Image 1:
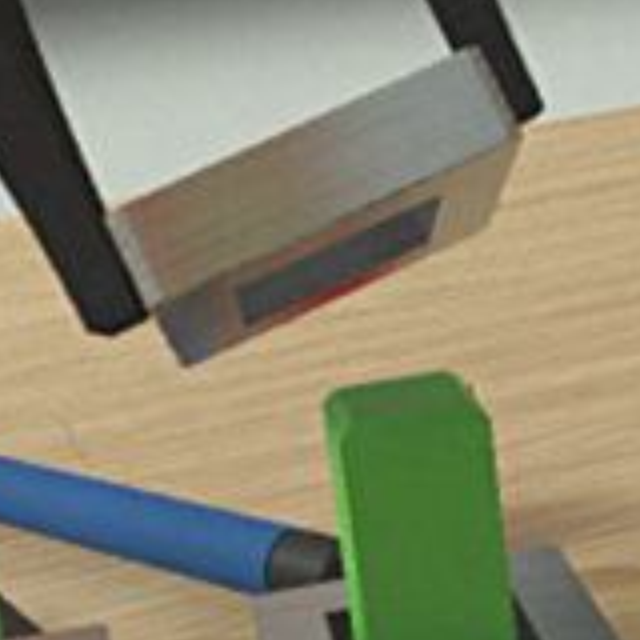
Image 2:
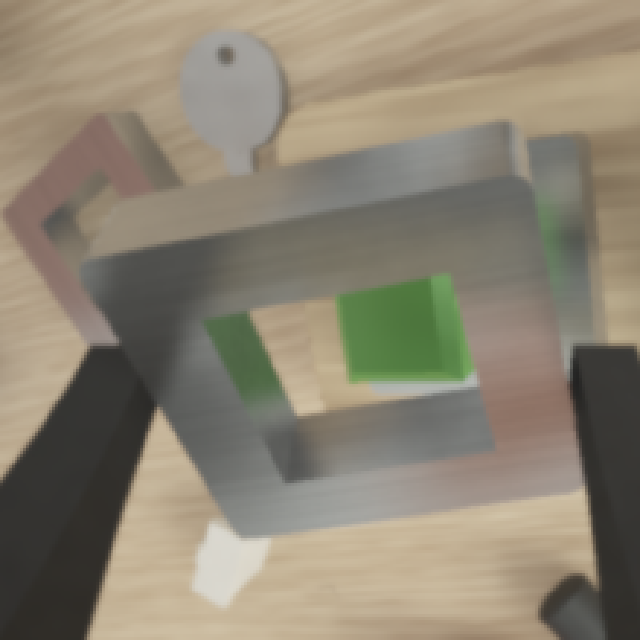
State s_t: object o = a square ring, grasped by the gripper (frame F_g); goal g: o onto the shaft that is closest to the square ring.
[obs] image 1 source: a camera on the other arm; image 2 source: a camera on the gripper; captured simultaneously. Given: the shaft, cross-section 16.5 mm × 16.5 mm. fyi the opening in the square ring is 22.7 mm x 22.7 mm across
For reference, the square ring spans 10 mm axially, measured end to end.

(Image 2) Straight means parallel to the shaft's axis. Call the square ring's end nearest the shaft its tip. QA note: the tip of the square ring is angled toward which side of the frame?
Left

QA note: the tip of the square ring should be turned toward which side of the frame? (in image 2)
Right

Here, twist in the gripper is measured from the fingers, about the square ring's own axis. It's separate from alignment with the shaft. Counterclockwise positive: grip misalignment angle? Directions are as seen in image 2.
+12.8°

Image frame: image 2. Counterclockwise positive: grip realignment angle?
-12.8°

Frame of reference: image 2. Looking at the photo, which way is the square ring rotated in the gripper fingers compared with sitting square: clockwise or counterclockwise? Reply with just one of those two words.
counterclockwise

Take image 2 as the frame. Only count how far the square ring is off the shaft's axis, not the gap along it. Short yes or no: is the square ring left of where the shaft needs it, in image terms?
No

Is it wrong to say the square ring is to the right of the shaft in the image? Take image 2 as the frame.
No

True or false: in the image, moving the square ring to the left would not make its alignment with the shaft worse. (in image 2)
True

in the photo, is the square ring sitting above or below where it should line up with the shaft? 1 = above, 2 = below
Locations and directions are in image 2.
1

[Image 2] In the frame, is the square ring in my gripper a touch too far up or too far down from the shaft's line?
up

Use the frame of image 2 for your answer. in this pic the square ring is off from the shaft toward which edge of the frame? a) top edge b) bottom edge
a

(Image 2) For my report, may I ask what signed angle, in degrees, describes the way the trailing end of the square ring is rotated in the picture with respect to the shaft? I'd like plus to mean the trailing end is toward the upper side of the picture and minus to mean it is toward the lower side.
-22.4°
